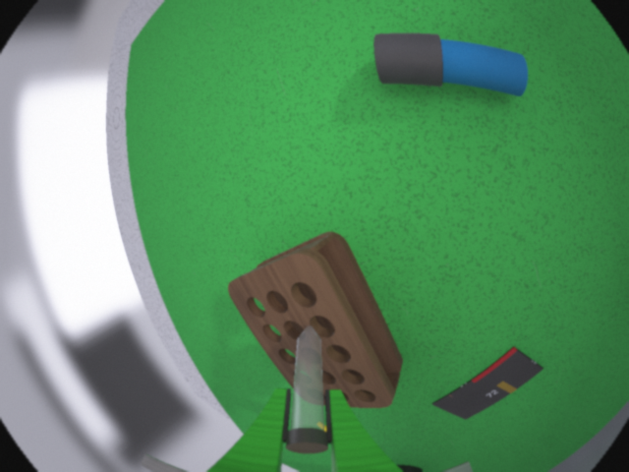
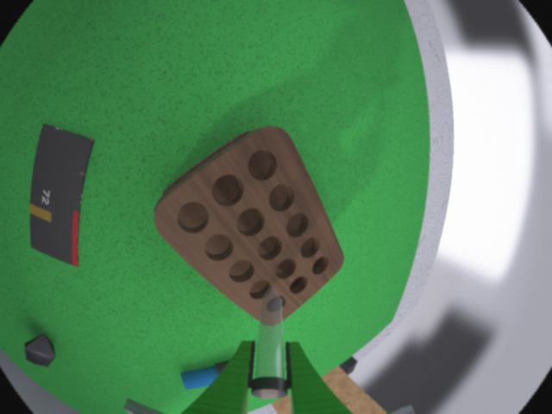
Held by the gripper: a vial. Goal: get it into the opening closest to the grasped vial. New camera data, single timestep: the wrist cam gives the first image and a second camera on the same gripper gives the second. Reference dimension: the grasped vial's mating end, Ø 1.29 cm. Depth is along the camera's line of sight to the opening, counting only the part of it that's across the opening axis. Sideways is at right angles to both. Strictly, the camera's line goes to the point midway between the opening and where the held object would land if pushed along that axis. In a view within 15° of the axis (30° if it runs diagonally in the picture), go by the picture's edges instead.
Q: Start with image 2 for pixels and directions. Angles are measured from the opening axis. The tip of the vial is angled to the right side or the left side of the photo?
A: It is angled to the right side.

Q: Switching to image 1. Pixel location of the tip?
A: [309, 327]

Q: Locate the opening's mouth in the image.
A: [321, 326]

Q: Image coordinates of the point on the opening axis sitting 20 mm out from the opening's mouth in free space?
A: [305, 349]

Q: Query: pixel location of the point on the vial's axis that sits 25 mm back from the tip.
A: [308, 359]

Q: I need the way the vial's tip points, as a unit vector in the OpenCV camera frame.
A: [0.00, -0.31, 0.95]

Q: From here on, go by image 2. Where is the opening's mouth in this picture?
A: [260, 290]

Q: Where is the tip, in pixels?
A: [271, 289]

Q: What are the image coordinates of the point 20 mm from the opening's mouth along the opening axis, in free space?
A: [274, 308]

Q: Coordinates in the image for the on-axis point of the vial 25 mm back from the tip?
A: [270, 316]

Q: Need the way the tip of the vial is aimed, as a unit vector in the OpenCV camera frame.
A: [0.00, -0.31, 0.95]

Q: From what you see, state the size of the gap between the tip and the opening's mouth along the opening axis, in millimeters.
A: 3.0

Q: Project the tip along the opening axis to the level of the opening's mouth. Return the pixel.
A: [269, 286]

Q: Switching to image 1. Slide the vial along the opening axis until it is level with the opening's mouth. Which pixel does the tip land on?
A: [311, 324]
